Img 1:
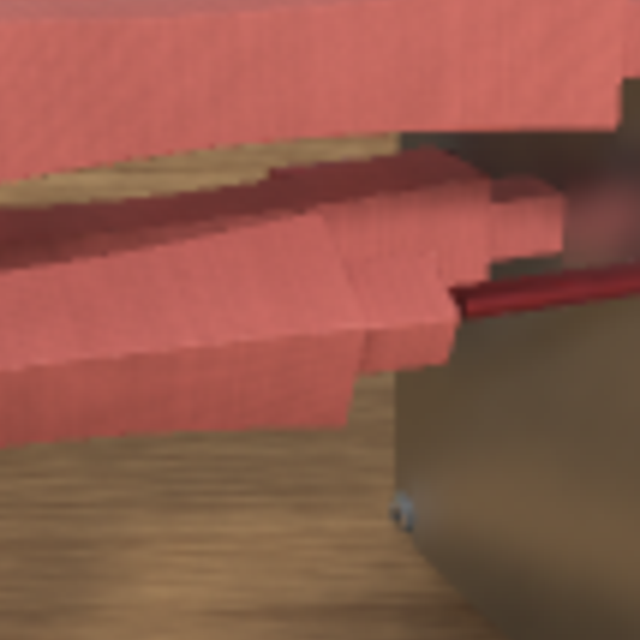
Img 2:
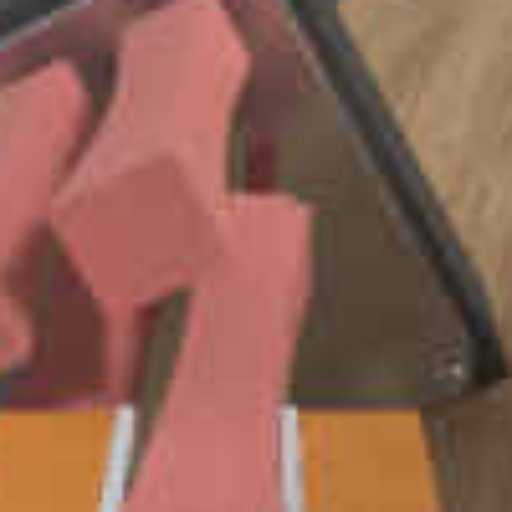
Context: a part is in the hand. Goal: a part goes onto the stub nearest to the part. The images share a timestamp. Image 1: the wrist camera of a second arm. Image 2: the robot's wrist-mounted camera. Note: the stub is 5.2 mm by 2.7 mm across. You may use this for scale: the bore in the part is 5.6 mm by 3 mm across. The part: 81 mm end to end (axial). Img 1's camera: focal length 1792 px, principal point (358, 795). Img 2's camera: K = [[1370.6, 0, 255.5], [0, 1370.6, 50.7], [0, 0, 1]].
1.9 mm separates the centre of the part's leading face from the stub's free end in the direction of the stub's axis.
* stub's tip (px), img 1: (456, 303)
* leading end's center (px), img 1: (439, 307)
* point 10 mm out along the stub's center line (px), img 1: (364, 316)
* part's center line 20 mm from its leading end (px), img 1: (248, 330)
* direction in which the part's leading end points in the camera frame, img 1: [0.94, -0.19, 0.28]
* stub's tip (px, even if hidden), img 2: (259, 208)
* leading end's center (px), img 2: (260, 213)
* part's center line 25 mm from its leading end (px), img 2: (247, 296)
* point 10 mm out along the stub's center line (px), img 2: (258, 236)
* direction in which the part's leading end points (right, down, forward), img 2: [0.07, -0.32, 0.95]
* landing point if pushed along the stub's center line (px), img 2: (260, 208)
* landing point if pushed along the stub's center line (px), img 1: (456, 305)
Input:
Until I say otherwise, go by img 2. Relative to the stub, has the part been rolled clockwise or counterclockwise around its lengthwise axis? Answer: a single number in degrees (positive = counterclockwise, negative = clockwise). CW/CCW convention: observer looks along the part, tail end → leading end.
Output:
-28
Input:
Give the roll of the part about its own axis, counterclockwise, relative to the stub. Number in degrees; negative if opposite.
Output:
-28
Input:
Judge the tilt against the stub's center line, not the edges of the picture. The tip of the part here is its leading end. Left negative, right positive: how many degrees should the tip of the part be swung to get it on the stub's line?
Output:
-3°
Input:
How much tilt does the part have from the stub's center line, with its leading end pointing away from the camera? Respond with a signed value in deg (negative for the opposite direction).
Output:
-2
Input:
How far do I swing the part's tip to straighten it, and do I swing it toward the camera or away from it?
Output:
2°, away from the camera
